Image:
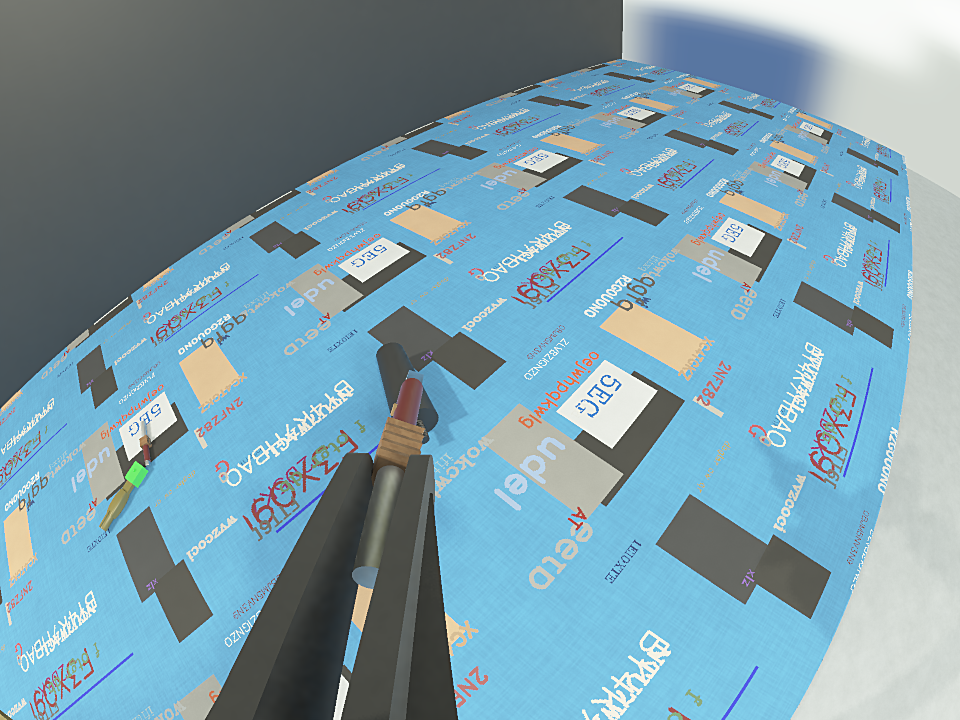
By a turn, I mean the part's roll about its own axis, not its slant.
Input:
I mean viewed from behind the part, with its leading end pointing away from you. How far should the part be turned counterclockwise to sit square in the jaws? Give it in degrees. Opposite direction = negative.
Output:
21
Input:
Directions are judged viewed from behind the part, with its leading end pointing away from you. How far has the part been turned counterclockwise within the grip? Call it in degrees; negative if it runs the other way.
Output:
-21
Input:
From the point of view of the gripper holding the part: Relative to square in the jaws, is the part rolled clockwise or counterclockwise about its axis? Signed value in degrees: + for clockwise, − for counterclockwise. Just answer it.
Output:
21
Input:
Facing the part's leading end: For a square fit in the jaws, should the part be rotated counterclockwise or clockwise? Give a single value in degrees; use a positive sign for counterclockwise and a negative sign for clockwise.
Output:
-21
